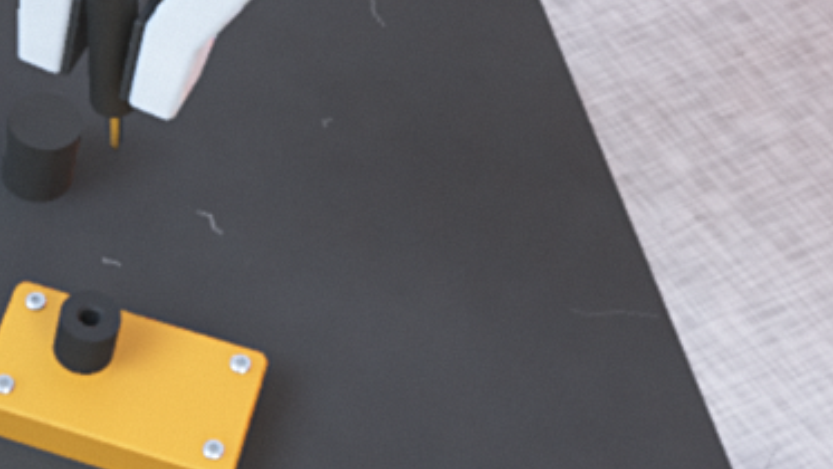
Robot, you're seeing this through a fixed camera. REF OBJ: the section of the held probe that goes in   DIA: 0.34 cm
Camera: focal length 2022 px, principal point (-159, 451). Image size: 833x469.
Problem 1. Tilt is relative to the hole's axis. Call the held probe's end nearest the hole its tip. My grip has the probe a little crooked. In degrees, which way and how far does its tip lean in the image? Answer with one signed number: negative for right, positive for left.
-7°

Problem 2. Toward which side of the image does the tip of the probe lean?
Right

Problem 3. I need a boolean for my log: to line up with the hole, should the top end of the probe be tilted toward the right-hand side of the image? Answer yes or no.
yes

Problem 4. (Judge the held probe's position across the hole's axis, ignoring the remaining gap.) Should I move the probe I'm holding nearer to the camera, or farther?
I should move it nearer.

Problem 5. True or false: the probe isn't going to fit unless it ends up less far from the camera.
True

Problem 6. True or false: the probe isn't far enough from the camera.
False

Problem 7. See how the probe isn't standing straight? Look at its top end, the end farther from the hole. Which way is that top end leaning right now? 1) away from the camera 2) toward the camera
2
